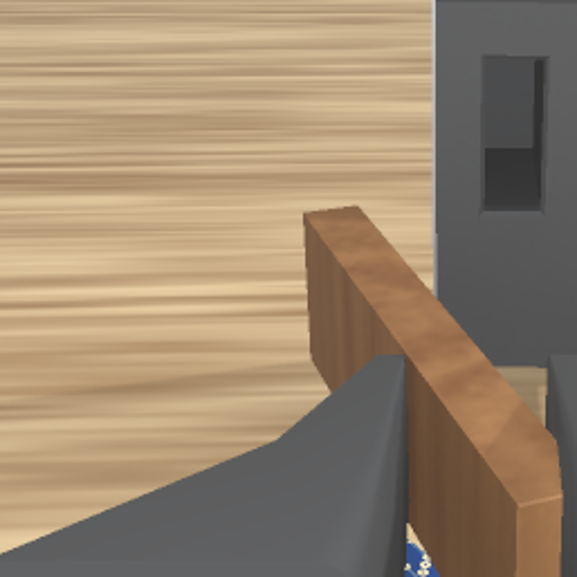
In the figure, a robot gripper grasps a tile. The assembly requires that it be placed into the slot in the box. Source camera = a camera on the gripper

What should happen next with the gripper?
Swing the tile's back end 21.6° left, pivoting on its leading end. Move the tile 18.9 mm right and 16.0 mm to the near side. Then slide it straight in.

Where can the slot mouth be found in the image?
(513, 138)

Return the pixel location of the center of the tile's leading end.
(333, 282)

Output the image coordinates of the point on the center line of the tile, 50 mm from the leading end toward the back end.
(503, 524)

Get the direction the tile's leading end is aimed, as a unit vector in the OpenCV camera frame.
[-0.37, -0.38, 0.85]

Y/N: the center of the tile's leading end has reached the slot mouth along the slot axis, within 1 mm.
No

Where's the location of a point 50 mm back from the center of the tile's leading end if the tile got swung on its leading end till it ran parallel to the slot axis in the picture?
(271, 541)

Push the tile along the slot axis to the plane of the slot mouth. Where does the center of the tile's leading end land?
(341, 248)

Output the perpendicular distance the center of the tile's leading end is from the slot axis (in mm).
24.8 mm
